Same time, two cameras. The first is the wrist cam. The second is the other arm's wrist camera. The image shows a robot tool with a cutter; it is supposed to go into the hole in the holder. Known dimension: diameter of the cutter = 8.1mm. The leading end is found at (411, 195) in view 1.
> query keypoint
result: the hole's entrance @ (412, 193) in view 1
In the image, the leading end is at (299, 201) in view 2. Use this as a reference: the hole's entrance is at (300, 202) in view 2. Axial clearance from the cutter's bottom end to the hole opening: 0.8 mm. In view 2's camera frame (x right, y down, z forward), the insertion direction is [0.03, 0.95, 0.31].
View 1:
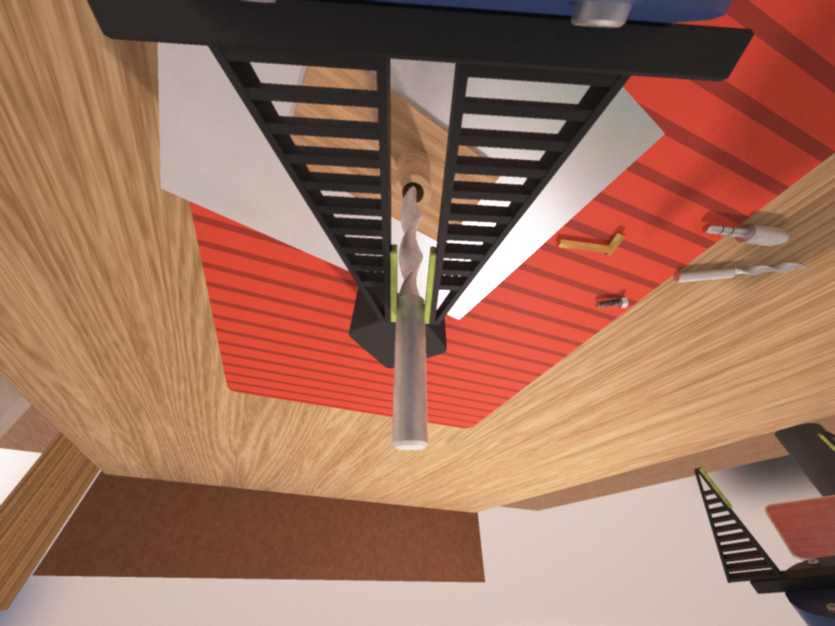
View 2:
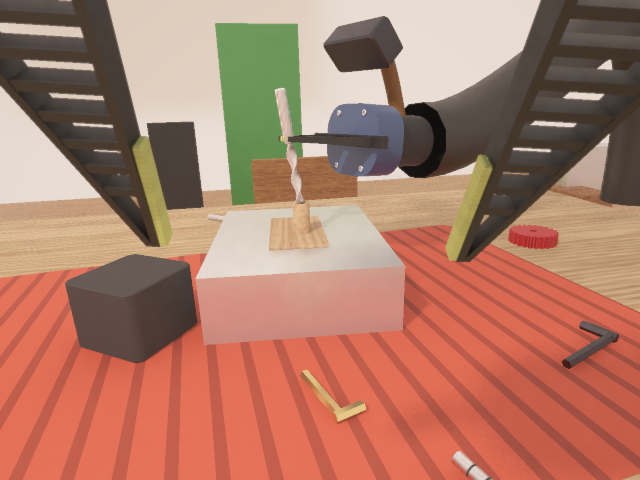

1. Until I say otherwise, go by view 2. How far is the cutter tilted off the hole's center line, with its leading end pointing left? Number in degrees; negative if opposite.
-7

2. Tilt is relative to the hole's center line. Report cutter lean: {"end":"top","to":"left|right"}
{"end":"top","to":"left"}

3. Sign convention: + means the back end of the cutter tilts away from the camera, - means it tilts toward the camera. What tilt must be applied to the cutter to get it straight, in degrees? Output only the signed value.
+6

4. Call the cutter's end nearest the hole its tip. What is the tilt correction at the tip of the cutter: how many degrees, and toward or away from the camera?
6° toward the camera

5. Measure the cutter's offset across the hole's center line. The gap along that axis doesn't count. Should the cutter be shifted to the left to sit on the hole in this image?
No

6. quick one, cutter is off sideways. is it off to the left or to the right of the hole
to the left
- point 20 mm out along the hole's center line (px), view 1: (411, 221)
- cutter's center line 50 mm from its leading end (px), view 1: (410, 302)
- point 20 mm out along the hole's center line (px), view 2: (299, 178)
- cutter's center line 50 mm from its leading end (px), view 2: (289, 141)
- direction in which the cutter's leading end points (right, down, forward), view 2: [0.15, 0.90, 0.41]
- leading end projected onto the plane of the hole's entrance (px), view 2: (299, 202)
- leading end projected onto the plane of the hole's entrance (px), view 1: (411, 194)
